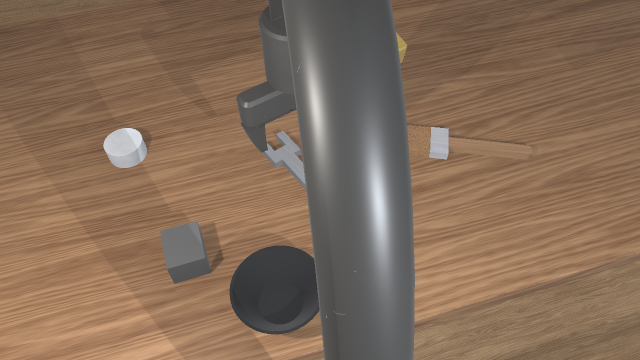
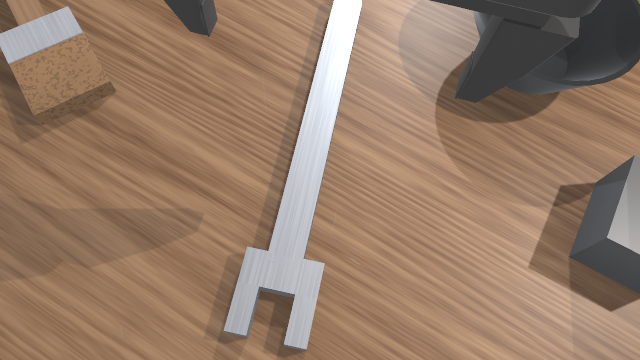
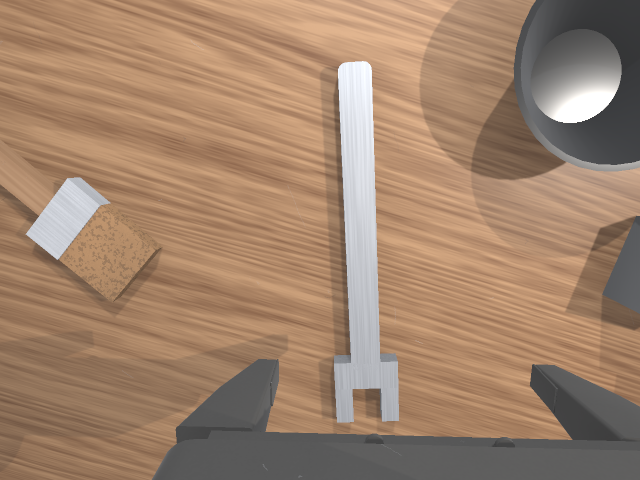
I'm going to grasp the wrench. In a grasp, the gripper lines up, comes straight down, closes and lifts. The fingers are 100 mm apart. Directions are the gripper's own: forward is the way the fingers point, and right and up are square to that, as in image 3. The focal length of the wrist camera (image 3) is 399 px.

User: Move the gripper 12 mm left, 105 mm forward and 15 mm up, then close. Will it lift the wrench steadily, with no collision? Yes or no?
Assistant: No

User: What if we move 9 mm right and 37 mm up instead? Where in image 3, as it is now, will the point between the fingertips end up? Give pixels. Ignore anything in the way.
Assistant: [431, 284]

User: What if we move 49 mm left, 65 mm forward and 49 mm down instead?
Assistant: [296, 387]

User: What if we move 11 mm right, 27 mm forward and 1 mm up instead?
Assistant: [417, 339]

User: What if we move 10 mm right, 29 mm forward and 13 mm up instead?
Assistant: [415, 313]

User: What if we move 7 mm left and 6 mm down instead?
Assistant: [384, 384]

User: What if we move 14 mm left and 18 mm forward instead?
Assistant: [364, 350]

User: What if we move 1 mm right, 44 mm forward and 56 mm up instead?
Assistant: [394, 217]
